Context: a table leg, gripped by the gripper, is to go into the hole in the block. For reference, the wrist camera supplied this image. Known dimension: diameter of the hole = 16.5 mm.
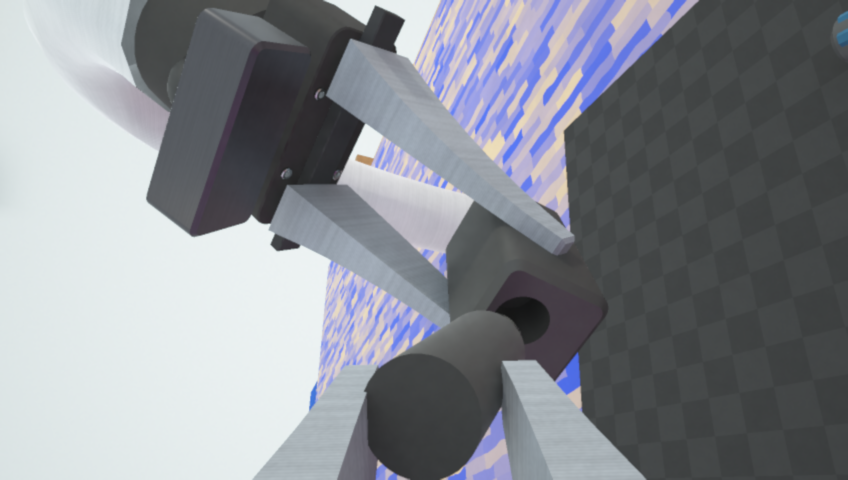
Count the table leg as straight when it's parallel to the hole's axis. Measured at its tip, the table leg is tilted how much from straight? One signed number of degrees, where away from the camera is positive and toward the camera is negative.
+30°
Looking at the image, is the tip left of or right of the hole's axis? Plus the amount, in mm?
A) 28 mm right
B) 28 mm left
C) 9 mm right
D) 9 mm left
D
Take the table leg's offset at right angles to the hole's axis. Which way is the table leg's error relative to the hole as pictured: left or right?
Left
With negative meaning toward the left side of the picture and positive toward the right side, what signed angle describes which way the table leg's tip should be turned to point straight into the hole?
-7°
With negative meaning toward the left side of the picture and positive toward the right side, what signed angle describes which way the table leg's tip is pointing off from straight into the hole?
+7°
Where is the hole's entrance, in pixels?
x=521, y=321
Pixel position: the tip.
x=493, y=341
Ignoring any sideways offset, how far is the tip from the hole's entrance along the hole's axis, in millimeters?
8 mm
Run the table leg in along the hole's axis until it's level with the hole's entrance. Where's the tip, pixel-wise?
x=490, y=324
